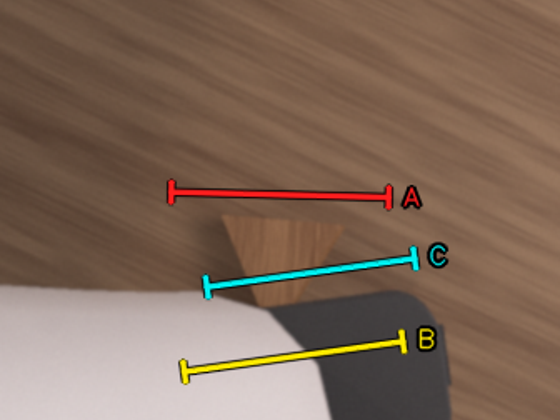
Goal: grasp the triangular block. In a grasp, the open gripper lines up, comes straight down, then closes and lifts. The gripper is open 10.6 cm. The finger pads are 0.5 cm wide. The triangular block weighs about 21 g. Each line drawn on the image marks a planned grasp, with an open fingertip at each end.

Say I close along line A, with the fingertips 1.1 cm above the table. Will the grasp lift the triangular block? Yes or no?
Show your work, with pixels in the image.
Open fingertips: [171, 192] and [388, 197]
Way in: clear.
Between the pads: nothing. They close 0.9 cm to the side of it.
Answer: No
